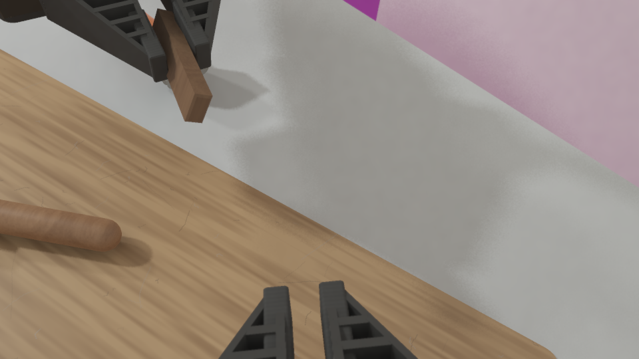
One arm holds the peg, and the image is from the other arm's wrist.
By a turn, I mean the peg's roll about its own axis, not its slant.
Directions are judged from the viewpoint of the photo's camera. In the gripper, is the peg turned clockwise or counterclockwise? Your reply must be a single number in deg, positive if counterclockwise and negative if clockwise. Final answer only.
-27
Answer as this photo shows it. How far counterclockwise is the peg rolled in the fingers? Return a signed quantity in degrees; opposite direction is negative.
-27
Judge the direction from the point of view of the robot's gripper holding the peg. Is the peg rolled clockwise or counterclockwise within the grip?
counterclockwise
